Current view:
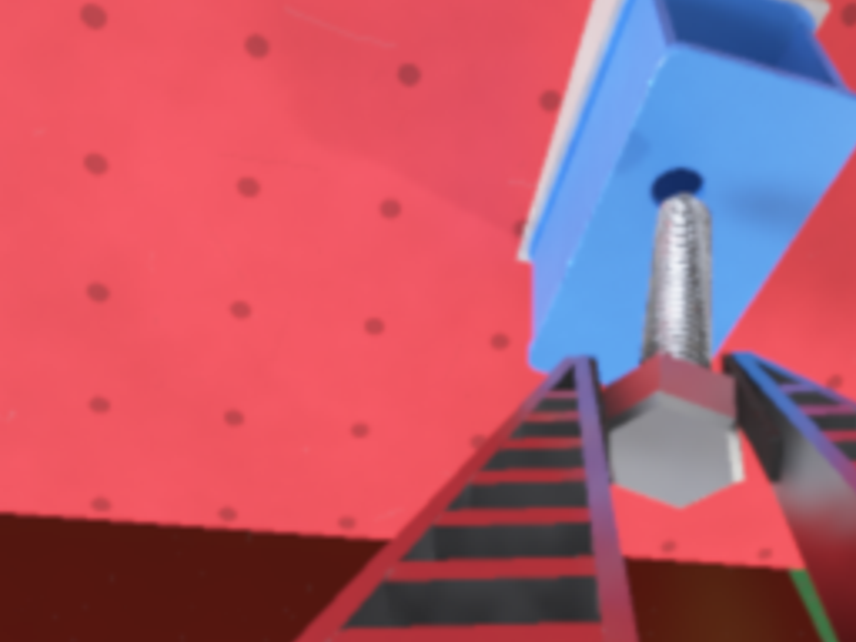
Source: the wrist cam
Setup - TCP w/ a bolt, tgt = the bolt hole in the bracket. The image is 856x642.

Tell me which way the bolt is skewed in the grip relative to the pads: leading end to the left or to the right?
right
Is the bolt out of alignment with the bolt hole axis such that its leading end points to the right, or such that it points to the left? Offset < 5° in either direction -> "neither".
right
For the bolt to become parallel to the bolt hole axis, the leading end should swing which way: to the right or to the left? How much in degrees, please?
left, 7°
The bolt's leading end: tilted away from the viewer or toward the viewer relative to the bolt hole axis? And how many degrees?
away, 14°
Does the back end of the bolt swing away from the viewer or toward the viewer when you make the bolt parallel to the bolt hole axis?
away
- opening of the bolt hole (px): (677, 190)
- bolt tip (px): (684, 218)
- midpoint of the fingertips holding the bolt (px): (658, 372)
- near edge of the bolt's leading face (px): (679, 194)
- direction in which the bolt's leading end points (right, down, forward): [0.17, -0.48, 0.86]
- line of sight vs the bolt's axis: 27°
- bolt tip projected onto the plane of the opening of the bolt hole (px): (677, 190)
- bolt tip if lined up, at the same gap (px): (684, 218)
